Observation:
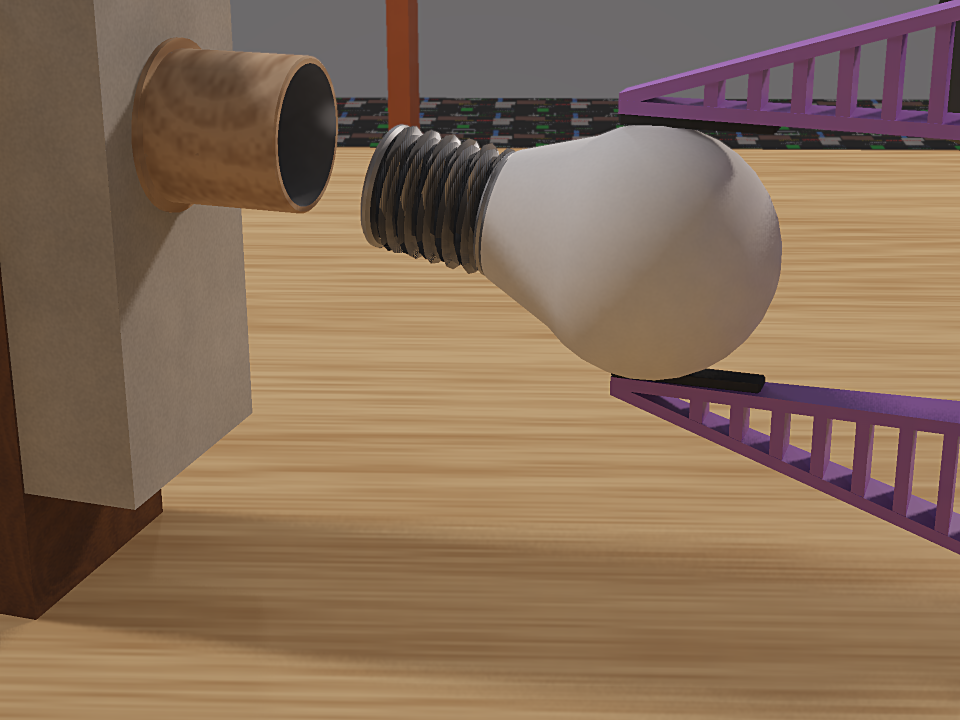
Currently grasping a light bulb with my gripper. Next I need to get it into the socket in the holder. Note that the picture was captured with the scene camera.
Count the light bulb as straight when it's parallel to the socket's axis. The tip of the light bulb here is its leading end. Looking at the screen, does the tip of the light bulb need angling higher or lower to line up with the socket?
Lower
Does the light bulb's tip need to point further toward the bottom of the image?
Yes
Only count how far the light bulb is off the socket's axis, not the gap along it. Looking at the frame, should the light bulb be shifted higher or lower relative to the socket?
Higher
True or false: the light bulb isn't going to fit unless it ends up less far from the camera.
True
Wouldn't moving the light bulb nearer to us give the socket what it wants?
Yes
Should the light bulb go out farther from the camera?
No
